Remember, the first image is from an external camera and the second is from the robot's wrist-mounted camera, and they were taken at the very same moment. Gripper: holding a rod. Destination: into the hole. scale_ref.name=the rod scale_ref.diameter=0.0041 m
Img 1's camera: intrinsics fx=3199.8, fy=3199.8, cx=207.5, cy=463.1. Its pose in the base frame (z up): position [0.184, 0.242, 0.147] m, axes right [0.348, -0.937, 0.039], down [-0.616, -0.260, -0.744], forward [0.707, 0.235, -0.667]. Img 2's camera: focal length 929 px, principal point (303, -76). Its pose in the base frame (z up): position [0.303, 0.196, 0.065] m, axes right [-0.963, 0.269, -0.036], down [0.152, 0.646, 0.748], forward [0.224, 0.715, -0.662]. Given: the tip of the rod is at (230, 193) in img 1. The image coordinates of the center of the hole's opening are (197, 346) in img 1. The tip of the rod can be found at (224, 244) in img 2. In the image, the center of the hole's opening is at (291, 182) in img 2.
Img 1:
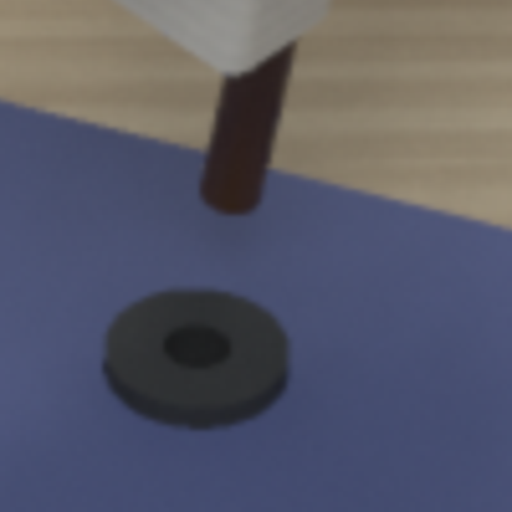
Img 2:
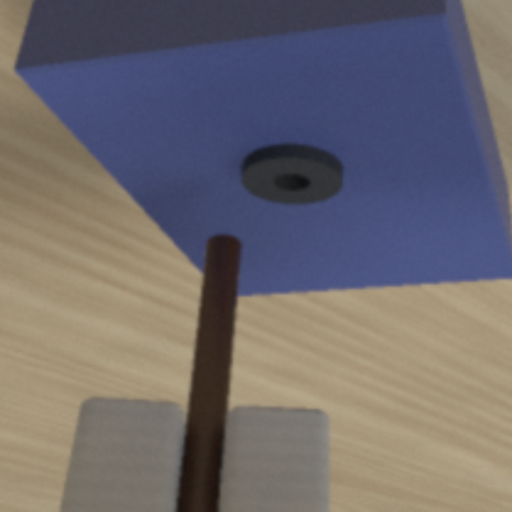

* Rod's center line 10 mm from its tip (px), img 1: (256, 77)
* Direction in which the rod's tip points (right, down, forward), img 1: [-0.16, 0.66, 0.73]
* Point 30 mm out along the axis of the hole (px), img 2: (277, 476)
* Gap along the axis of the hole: 6 mm
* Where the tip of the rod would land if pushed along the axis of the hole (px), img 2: (229, 192)
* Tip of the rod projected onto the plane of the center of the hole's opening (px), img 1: (226, 270)

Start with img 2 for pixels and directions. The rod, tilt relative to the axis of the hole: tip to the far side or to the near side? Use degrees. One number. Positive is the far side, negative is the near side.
9

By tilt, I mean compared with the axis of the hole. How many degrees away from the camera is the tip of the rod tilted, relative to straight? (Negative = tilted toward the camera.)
9°

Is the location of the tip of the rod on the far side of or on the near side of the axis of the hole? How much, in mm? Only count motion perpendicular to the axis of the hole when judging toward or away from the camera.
Far side, 4 mm

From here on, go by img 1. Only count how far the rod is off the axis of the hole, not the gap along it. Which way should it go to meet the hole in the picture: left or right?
Left
